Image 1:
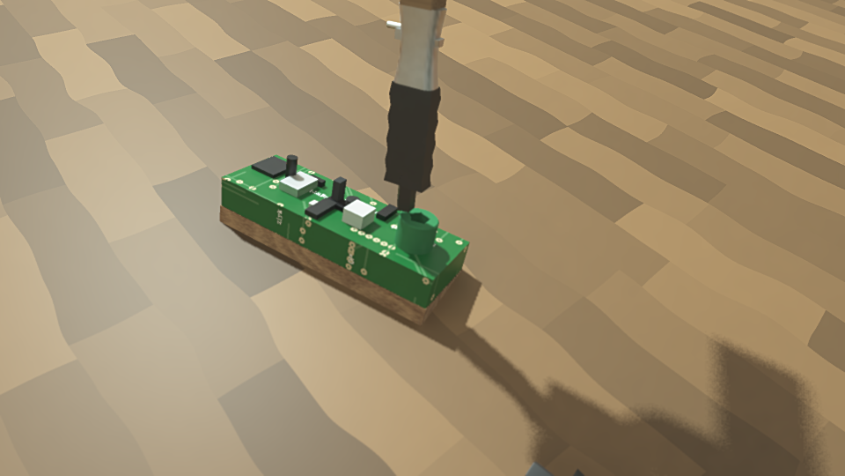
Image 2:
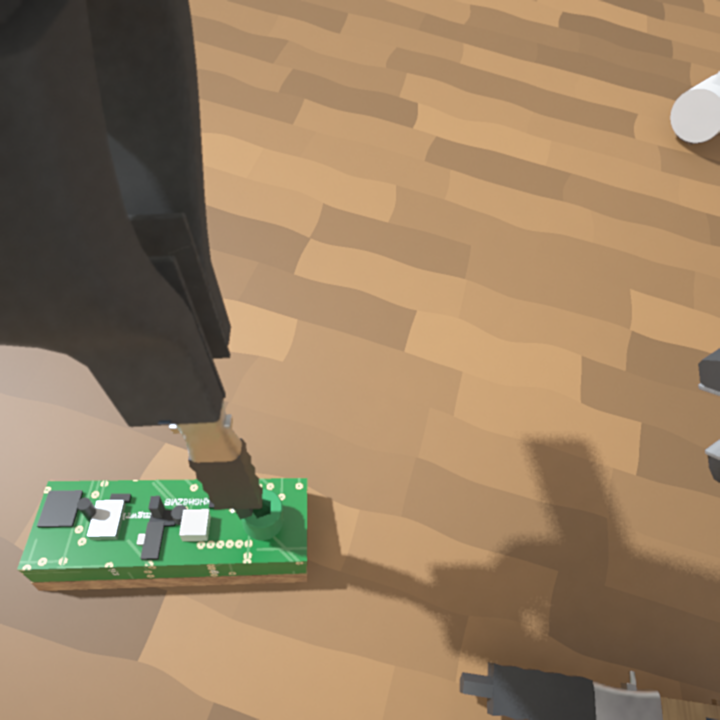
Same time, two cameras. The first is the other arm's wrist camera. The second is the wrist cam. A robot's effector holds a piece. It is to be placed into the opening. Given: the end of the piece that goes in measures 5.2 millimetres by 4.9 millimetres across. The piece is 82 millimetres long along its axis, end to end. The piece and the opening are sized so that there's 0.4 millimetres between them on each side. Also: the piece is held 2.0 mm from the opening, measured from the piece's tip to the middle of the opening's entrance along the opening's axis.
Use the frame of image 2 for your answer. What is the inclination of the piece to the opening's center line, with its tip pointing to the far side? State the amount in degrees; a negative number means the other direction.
+1

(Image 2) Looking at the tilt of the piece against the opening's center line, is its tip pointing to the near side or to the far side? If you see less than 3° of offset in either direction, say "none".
none

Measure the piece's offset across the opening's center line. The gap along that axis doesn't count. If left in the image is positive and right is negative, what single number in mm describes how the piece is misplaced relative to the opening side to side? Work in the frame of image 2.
+4.5 mm

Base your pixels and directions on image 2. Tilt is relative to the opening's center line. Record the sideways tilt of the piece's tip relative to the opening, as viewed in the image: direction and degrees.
Right, 6°

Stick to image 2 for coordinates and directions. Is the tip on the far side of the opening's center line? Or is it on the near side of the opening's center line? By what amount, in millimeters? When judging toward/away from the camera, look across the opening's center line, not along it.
0.8 mm to the near side

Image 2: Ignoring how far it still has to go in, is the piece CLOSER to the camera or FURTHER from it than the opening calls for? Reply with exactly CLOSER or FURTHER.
CLOSER
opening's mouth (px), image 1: (419, 217)
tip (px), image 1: (405, 208)
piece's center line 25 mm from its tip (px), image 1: (412, 122)
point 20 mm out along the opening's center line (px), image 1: (434, 153)
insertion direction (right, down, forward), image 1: [-0.20, 0.83, 0.53]
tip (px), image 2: (244, 510)
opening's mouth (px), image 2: (261, 507)
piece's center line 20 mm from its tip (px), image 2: (229, 478)
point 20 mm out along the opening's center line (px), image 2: (256, 472)
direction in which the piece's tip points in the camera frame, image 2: [0.01, 0.61, 0.79]
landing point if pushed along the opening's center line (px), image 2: (245, 513)
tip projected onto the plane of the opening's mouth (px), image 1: (403, 214)
